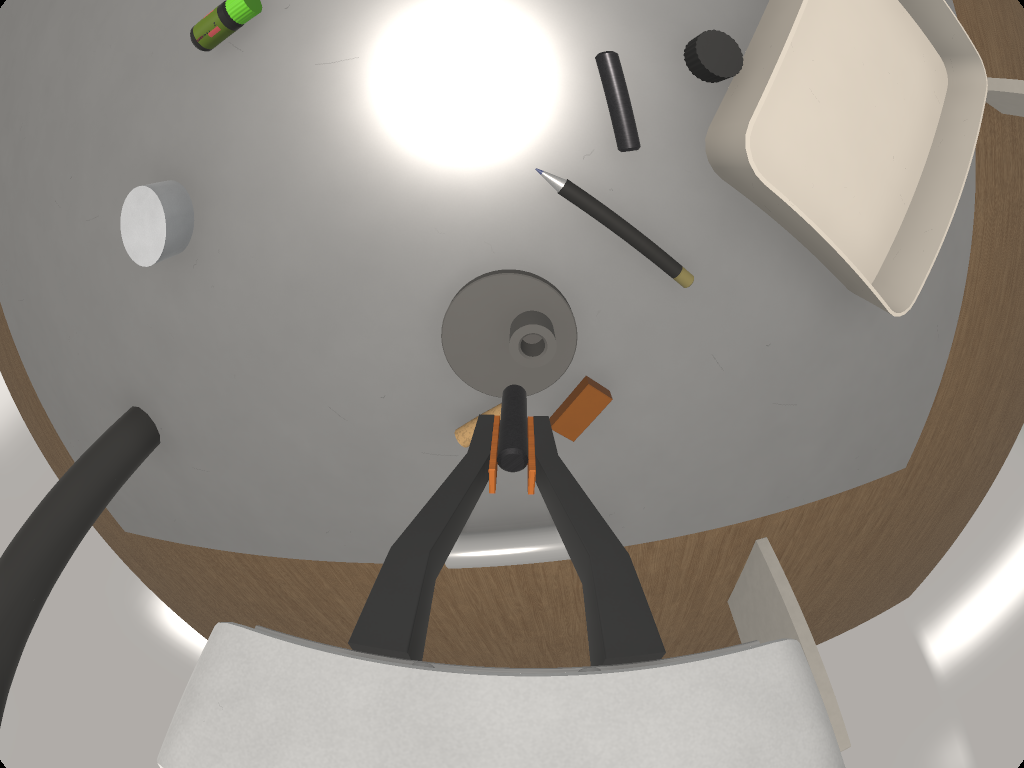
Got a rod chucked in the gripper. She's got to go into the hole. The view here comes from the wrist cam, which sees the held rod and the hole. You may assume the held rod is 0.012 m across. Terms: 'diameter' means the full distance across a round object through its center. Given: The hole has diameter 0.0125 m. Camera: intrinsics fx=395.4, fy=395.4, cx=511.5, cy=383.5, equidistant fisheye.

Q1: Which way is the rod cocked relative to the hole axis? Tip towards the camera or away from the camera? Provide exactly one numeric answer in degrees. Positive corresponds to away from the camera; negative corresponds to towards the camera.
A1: +2

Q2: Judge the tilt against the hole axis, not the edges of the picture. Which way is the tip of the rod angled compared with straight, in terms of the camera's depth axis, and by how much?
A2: Away from the camera, 2°

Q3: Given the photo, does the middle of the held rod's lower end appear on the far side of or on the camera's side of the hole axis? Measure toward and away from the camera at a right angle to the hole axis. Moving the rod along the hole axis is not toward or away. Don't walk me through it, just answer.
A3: Far side

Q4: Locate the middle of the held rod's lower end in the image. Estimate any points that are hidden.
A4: x=514, y=393

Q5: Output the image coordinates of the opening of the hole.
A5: x=532, y=346

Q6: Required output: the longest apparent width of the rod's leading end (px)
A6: 18

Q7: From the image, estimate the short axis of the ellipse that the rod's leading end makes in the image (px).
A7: 16

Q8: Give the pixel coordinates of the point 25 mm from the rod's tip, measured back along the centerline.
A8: x=513, y=421

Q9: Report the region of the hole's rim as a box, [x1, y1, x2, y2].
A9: [520, 335, 545, 357]

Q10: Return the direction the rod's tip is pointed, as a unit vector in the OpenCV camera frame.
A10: [0.02, -0.46, 0.89]

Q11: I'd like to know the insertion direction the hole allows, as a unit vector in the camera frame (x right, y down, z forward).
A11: [0.02, -0.50, 0.87]

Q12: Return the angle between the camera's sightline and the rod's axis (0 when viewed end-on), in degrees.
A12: 29

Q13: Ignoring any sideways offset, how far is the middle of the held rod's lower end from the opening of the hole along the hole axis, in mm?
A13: 14 mm

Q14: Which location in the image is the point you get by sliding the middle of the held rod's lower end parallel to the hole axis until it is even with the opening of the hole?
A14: x=514, y=379
